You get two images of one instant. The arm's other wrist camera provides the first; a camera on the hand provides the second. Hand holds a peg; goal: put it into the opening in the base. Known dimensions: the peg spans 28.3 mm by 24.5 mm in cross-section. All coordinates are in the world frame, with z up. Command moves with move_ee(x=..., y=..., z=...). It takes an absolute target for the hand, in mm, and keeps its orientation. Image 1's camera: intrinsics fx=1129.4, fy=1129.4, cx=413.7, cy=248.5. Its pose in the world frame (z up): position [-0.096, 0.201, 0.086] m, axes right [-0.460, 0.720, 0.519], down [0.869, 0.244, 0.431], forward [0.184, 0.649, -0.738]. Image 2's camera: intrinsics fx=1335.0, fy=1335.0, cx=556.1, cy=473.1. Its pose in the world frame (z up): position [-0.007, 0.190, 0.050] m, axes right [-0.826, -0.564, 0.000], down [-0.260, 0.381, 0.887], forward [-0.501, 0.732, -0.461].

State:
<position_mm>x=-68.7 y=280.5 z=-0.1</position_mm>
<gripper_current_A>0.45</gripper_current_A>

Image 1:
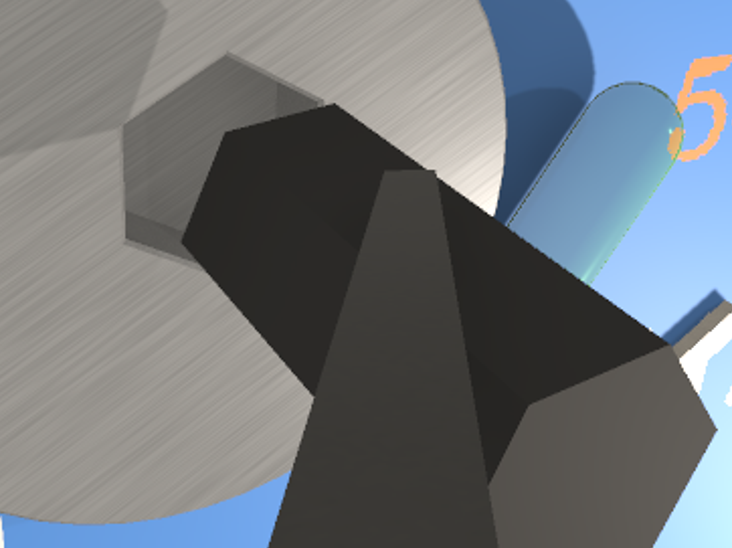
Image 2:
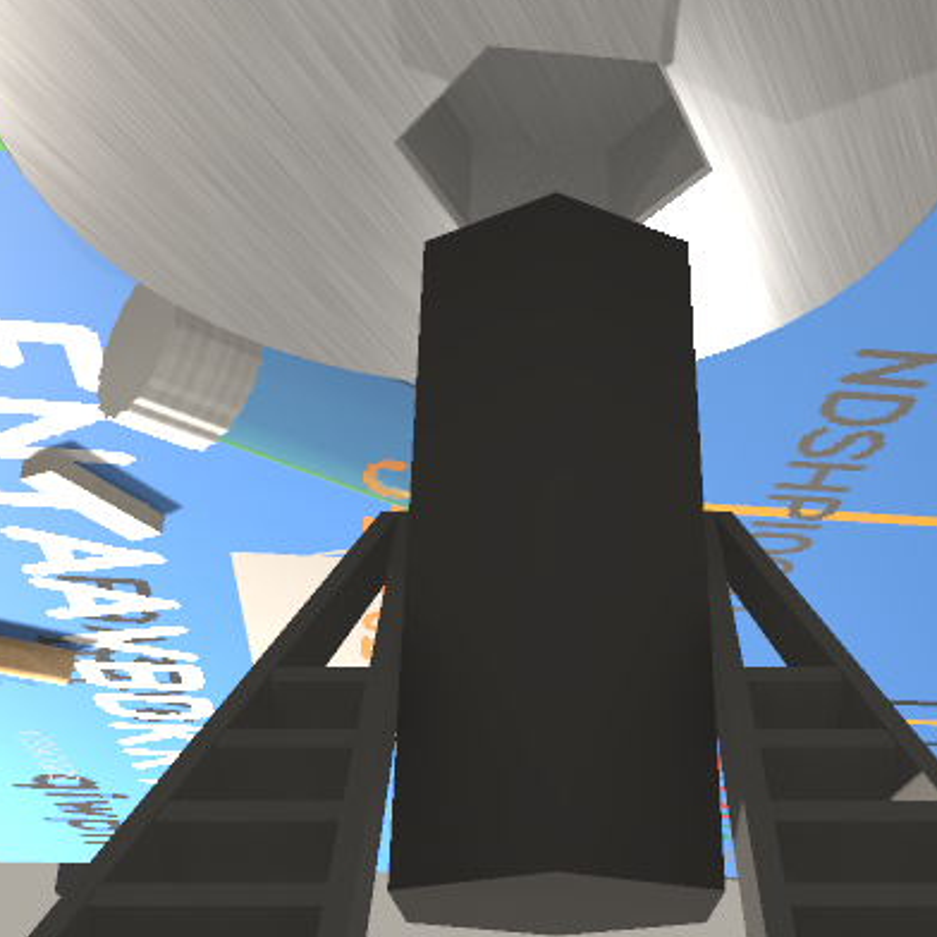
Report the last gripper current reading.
0.45 A
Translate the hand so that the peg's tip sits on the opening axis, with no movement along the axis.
move_ee(x=-67.3, y=278.6, z=-0.1)
